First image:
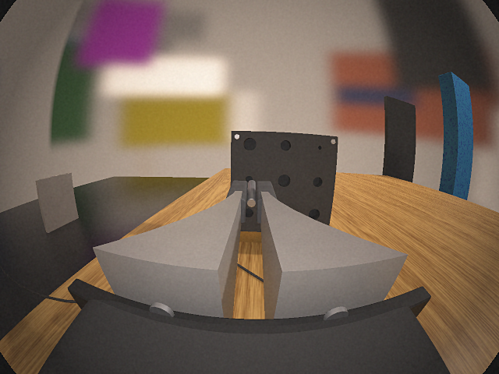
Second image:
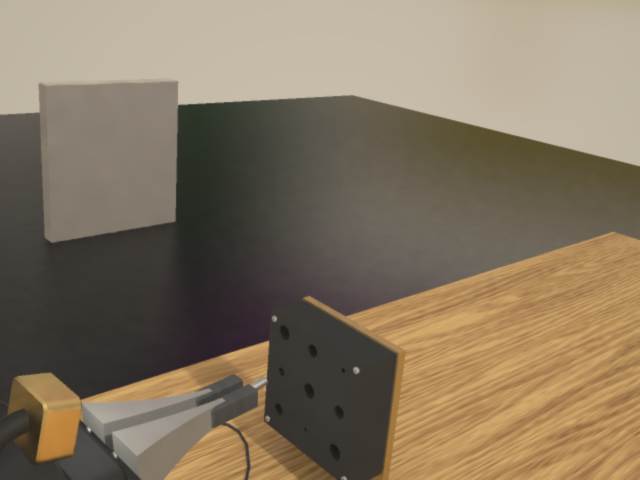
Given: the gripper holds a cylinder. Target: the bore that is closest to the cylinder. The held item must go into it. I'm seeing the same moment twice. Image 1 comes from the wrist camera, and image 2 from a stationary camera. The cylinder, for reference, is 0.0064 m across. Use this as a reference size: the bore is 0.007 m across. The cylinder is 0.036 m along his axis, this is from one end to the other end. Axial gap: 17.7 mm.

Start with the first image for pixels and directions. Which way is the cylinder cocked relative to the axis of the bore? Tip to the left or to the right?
left
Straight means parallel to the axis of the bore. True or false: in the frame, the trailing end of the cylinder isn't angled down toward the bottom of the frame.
False
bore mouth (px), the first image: [249, 179]
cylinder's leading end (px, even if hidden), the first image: [251, 183]
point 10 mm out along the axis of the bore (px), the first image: [248, 181]
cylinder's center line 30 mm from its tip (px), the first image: [251, 199]
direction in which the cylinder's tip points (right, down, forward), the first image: [0.02, -0.39, 0.92]
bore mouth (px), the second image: [281, 371]
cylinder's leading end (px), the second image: [265, 380]
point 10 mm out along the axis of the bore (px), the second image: [270, 375]
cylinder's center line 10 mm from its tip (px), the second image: [254, 386]
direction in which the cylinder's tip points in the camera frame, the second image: [0.73, -0.35, 0.58]
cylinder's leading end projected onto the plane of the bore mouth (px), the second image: [284, 373]
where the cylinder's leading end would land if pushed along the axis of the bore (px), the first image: [252, 179]
